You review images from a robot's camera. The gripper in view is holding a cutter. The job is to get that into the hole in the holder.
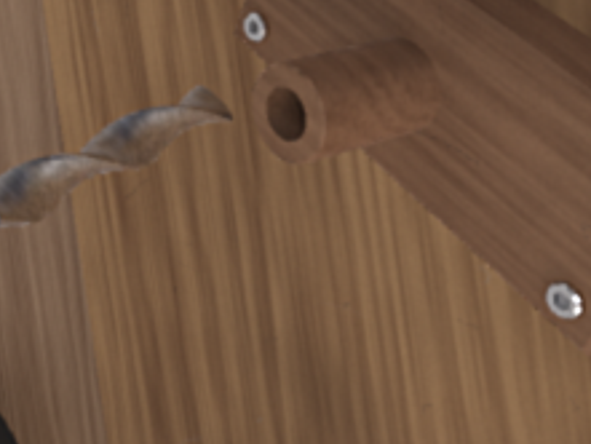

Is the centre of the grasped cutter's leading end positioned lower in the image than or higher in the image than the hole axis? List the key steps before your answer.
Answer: Leading end at x=213, y=103, hole at x=285, y=114
Gap along the axis ≈ 8.5 mm
Pushed straight in, it lands at x=261, y=91
Its miss has a component of 27.8 px toward the top of the picture
Scale that way ≈ 7.43 px/mm
Offset = 27.8 / 7.43 = 3.7 mm
=> Higher

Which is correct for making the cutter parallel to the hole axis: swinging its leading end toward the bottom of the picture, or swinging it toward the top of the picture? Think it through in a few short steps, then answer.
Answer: Leading end at x=213, y=103
30 mm back along its center line: x=43, y=186
If it were straight, that would be at x=22, y=150
The difference has a component of 39.6 px toward the bottom of the picture
At about 8.4 px/mm, that's 39.6 / 8.4 = 4.7 mm
Its tail end leans asin(4.7 / 30) = 9° that way, so its leading end points toward the top of the picture
=> Down

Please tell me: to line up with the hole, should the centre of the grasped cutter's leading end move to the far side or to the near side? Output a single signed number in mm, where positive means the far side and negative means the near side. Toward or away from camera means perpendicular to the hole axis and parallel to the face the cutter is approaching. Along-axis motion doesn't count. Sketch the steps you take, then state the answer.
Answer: Leading end at x=213, y=103, hole at x=285, y=114
Gap along the axis ≈ 8.5 mm
Pushed straight in, it lands at x=261, y=91
Its miss has a component of 17.6 px to the far side
Scale that way ≈ 4.91 px/mm
Offset = 17.6 / 4.91 = 3.6 mm
=> -3.6

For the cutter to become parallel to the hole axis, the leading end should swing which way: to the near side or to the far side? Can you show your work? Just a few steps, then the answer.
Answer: If it were straight, the cutter would be seen about 52° from end-on
It's seen about 48° from end-on
Its tail end leans 52 - 48 = 4° to the near side, so its leading end points to the far side
=> Near side
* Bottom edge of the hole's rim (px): x=293, y=141
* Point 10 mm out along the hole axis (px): x=229, y=129
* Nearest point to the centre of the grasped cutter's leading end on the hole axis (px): x=237, y=126
